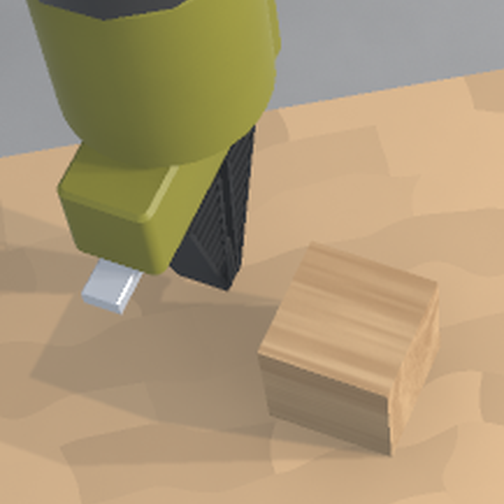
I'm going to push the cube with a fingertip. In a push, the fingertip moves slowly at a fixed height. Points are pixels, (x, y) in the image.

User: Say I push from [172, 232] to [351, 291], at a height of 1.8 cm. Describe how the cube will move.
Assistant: It slides, and turns clockwise by about 25° (seen from above).
